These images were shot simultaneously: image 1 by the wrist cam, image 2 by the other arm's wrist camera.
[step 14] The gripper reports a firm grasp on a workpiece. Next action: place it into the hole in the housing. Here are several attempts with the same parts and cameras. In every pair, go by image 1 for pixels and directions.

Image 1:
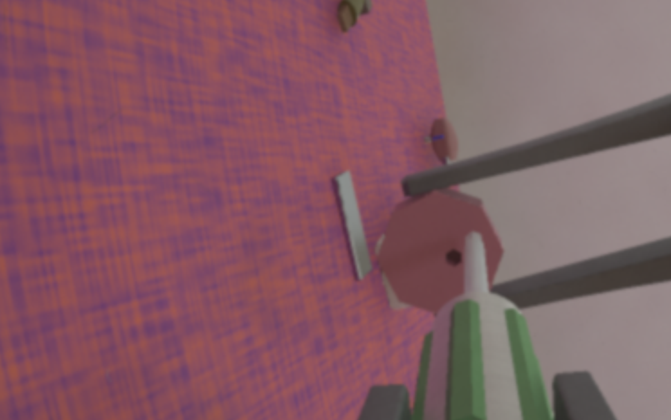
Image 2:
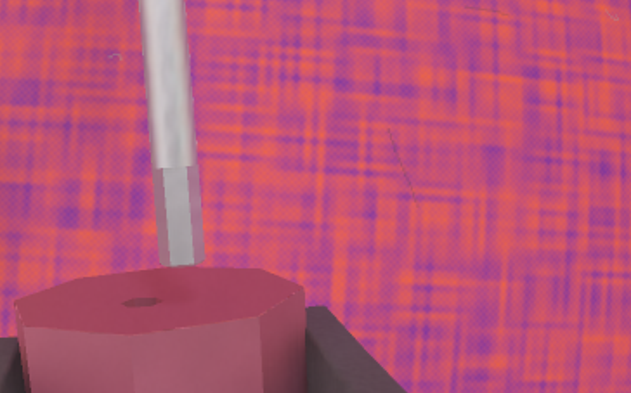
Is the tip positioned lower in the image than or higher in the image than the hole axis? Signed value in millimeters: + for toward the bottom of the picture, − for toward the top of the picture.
-5.8
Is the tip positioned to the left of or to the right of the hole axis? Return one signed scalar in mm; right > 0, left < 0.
5.3
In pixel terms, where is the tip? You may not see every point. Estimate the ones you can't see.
(473, 239)

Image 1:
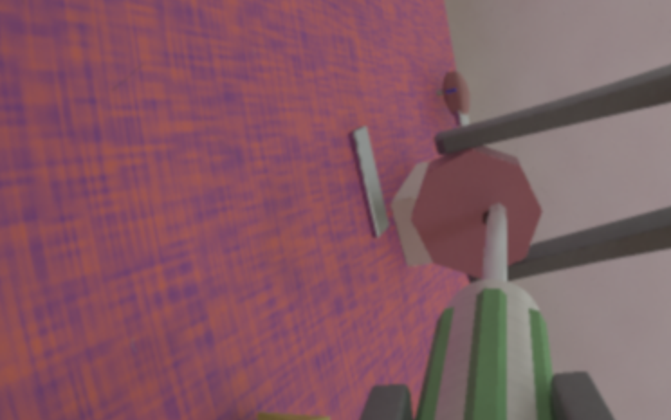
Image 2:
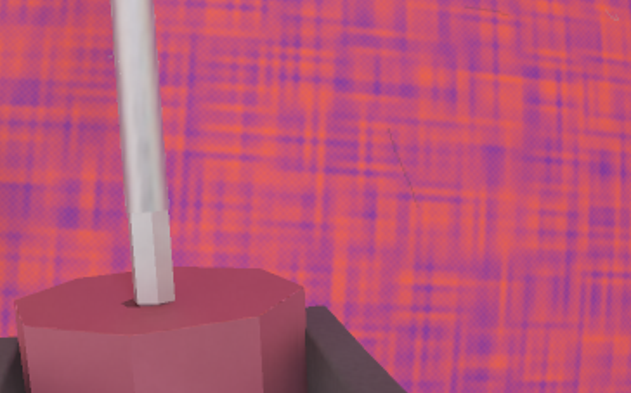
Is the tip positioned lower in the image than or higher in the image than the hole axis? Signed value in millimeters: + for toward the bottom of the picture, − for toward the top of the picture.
-1.8
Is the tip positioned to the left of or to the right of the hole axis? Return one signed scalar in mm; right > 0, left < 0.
1.7
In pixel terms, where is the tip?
(497, 211)
